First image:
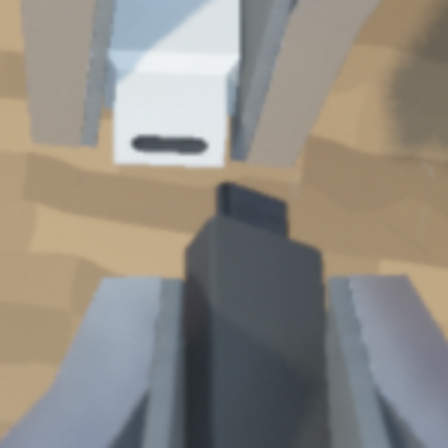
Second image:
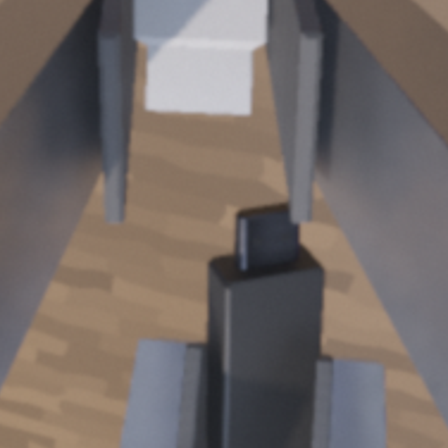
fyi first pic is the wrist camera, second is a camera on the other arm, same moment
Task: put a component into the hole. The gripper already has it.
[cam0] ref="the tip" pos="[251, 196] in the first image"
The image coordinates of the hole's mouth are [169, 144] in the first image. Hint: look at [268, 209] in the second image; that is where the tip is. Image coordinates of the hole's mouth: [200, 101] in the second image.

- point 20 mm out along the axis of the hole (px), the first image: [165, 289]
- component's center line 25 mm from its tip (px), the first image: [256, 398]
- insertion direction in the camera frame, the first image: [-0.01, -0.84, 0.55]
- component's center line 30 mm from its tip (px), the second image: [260, 424]
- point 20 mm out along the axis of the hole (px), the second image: [197, 250]
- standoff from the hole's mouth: 11 mm
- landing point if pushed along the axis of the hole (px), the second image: [271, 121]
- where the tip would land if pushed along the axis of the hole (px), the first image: [250, 117]
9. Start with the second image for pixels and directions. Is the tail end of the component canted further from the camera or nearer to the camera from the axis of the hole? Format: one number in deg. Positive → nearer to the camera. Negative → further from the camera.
0
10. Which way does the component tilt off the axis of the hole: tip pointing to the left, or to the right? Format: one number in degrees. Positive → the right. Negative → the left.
0
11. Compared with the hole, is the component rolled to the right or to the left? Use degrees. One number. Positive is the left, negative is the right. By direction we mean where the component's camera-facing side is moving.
-24
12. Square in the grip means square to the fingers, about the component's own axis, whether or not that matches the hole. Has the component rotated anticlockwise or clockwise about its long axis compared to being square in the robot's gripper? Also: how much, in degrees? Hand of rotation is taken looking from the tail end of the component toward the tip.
clockwise, 28°
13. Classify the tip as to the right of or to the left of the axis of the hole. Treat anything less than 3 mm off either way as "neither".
right
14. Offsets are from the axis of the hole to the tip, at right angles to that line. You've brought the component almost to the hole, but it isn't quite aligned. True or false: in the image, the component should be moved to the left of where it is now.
True
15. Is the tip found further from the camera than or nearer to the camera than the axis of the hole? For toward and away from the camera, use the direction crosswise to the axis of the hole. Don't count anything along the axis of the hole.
nearer
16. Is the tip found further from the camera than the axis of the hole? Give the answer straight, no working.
no
